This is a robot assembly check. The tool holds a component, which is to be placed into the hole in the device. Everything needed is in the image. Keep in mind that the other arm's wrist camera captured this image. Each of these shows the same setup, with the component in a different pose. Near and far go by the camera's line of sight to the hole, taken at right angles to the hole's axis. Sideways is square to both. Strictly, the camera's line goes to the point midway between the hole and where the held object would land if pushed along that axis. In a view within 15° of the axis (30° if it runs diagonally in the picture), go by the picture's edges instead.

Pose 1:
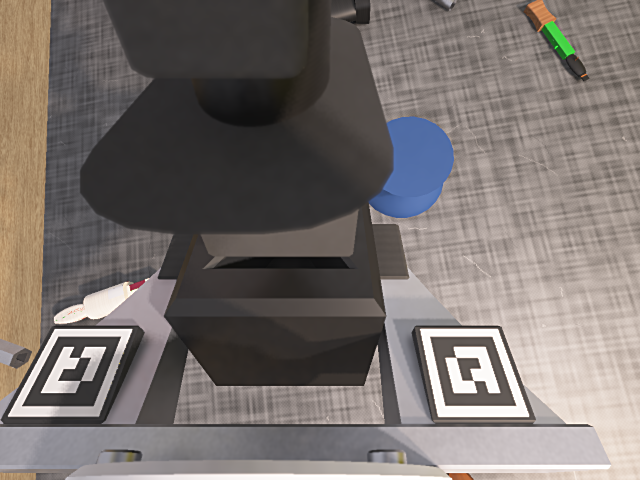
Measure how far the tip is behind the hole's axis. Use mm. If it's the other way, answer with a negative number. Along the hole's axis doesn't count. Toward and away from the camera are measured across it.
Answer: -6.6

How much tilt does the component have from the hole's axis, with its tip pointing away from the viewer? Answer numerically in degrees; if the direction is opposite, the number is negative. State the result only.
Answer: 0

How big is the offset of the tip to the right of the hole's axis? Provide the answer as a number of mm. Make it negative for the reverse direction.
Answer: +0.3

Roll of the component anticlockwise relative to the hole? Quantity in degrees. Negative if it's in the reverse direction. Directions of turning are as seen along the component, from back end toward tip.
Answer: 0

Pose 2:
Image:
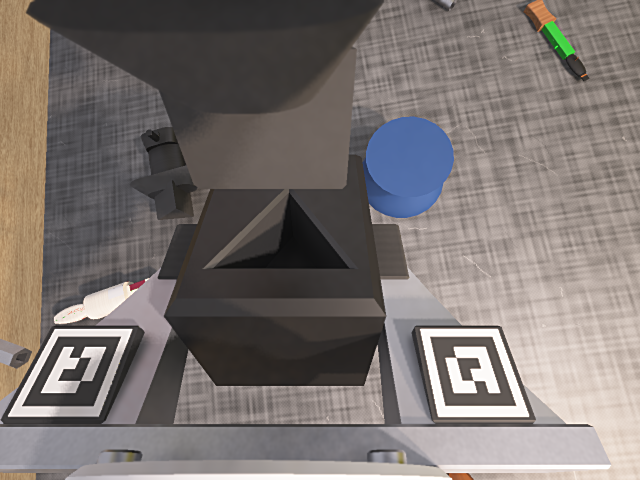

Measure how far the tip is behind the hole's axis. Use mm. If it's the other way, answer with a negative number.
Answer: 0.0

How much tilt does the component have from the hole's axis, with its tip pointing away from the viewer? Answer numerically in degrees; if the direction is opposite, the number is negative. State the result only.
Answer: 0

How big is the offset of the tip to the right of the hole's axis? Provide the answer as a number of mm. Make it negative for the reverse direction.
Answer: 0.0

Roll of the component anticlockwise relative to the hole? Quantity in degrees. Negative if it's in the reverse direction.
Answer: 0

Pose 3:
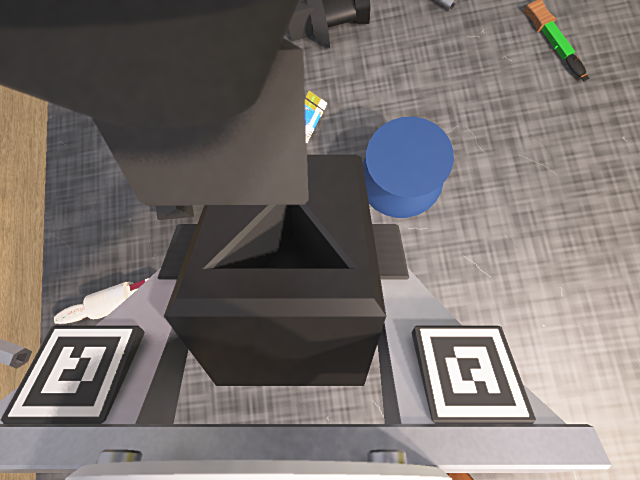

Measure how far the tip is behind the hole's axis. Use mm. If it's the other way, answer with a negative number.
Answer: -4.2

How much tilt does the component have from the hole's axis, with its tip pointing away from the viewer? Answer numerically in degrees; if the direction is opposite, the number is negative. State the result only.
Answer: 0

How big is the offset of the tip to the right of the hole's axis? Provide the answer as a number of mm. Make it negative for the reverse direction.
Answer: -7.1

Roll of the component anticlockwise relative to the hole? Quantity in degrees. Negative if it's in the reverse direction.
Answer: +1

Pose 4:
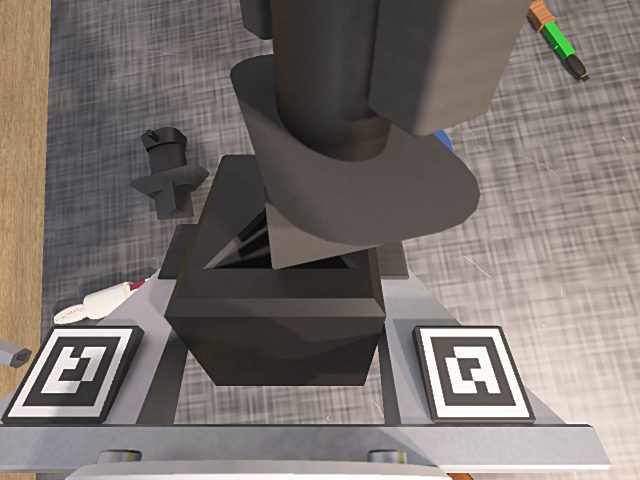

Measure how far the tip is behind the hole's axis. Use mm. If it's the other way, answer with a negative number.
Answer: -0.8

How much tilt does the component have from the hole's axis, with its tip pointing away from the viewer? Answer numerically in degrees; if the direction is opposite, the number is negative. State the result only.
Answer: 0

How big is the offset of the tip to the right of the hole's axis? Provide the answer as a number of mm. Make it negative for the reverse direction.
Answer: +8.1

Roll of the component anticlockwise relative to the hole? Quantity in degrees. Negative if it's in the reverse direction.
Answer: +18

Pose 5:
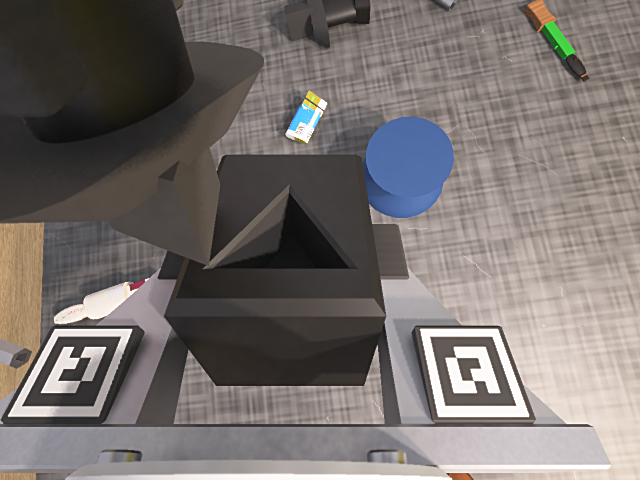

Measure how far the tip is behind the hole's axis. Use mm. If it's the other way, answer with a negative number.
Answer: +8.1

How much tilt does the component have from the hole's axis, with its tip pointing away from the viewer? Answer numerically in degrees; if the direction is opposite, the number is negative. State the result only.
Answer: 0

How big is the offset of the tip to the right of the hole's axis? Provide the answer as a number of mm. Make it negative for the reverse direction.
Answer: -19.9

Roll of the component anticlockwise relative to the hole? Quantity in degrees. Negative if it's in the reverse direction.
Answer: -23

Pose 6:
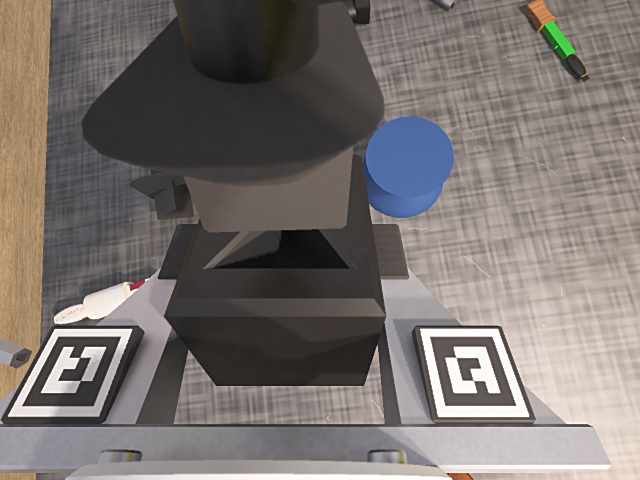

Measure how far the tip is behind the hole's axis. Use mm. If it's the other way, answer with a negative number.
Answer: -2.3

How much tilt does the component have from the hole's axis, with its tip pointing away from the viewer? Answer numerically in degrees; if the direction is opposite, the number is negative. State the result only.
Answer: 0

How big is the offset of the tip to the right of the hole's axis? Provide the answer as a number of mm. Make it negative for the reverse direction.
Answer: -0.3

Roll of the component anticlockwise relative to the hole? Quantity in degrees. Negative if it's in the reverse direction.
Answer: +3

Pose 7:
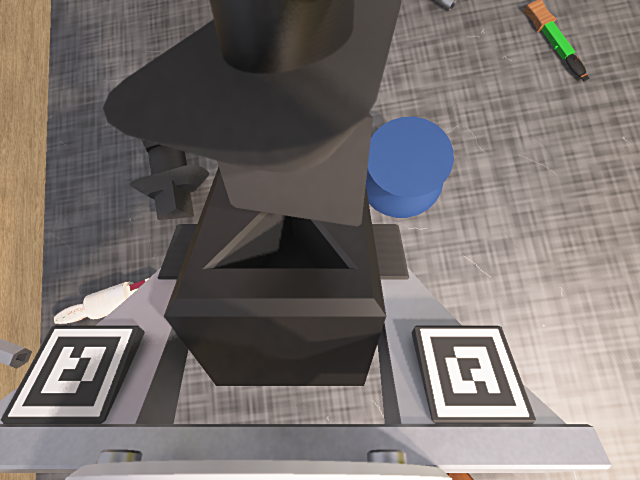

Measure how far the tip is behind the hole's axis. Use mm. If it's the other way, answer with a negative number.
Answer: +0.3

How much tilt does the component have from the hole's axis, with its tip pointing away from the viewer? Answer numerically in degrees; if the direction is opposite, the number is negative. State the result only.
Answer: +1

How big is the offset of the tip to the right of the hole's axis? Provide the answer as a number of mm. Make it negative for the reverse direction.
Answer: +5.0

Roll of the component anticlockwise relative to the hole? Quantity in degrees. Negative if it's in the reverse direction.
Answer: -13

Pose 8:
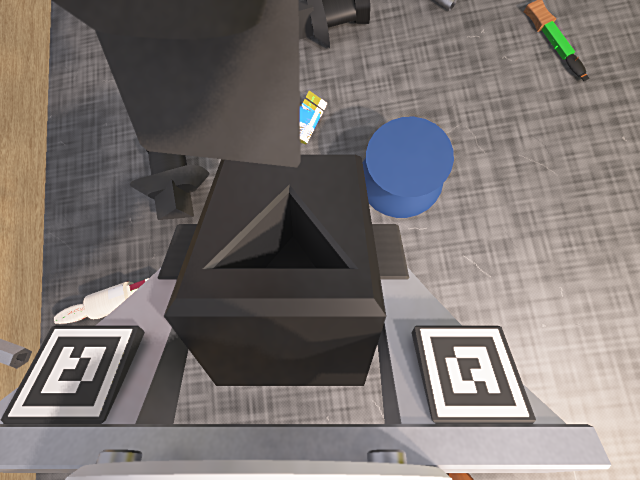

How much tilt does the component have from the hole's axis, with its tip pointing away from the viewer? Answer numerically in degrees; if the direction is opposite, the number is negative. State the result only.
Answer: -3

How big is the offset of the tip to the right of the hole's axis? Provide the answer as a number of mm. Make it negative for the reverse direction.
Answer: -5.7

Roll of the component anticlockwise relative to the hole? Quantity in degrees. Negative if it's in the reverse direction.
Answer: -9
